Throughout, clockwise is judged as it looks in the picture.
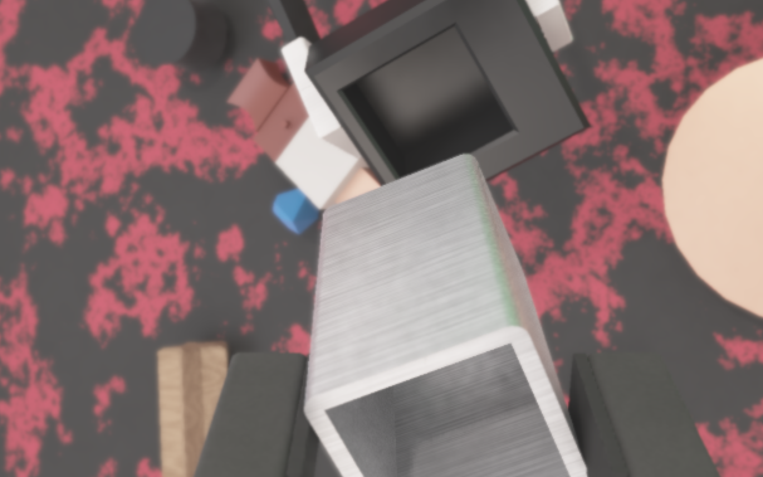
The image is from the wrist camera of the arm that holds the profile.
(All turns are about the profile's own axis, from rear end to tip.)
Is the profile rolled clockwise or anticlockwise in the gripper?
anticlockwise
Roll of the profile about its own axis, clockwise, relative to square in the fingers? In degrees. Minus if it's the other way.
-23
